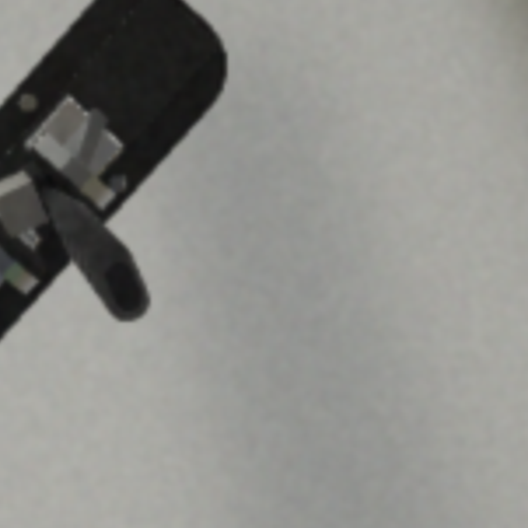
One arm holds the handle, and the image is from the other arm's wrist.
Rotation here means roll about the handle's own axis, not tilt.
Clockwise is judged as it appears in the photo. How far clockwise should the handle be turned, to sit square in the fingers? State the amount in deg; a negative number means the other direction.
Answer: -23.5

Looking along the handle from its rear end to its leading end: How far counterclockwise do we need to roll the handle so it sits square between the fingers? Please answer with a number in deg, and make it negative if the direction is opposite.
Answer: -23.5

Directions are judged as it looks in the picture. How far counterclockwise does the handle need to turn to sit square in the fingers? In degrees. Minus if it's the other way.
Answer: +23.5

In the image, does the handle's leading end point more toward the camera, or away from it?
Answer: Toward
